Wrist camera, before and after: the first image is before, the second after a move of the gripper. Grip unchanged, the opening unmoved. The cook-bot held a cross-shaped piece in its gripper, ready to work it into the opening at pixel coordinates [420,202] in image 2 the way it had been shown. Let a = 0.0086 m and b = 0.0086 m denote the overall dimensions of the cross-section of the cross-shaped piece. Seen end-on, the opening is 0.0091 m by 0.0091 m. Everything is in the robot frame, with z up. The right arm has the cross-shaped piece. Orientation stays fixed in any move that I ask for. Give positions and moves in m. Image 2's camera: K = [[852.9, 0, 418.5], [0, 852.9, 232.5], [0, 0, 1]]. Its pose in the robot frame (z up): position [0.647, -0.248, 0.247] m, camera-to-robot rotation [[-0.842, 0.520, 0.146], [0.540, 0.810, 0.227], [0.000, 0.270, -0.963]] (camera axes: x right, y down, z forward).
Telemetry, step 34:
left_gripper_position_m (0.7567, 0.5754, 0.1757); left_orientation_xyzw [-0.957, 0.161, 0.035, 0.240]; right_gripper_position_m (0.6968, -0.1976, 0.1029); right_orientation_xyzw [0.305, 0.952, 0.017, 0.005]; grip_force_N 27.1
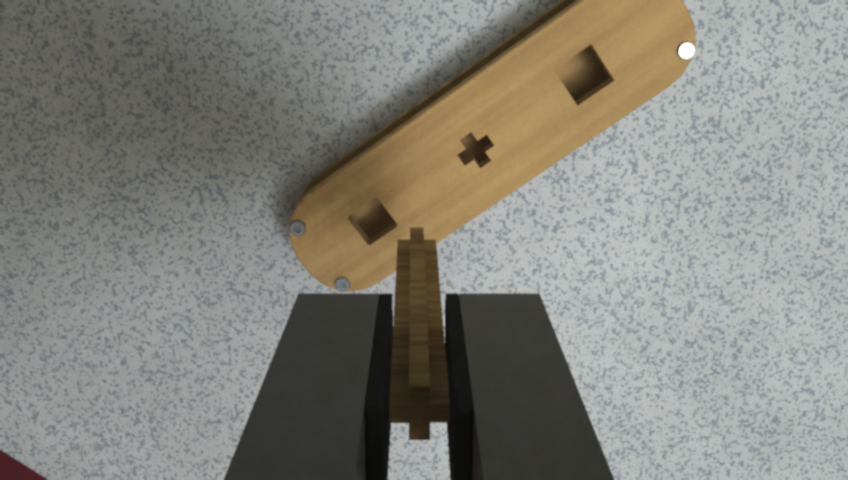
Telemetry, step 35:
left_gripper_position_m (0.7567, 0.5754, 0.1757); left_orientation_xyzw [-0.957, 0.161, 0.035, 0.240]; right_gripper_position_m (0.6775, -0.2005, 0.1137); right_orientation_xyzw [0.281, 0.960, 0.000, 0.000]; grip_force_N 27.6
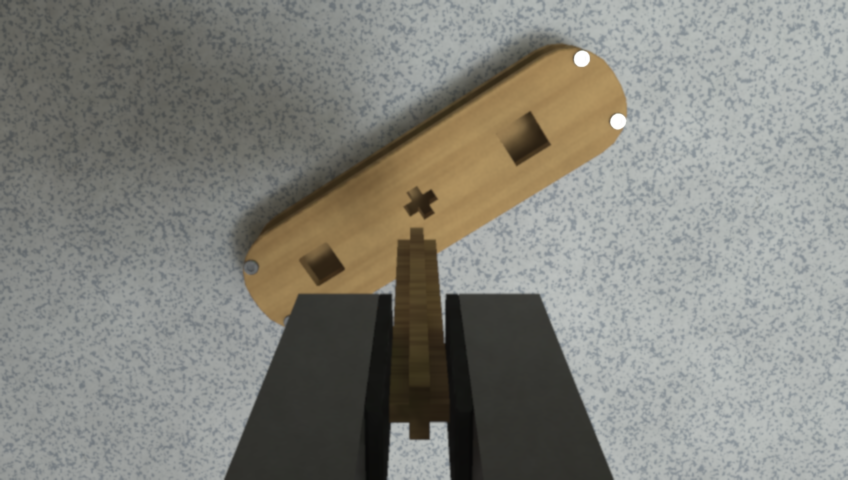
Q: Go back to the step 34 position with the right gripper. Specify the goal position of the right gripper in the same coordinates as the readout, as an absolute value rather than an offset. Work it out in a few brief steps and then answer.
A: Now at (0.6775, -0.2005, 0.1137)
Move by (0.0193, 0.0029, -0.0108)
x: 0.6775 + 0.0193 = 0.6968
y: -0.2005 + 0.0029 = -0.1976
z: 0.1137 - 0.0108 = 0.1029
Answer: (0.6968, -0.1976, 0.1029)
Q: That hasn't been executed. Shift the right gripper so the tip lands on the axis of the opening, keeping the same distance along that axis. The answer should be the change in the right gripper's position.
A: (-0.0009, 0.0004, 0.0000)
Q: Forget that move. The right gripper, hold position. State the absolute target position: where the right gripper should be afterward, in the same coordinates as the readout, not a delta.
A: (0.6775, -0.2005, 0.1137)
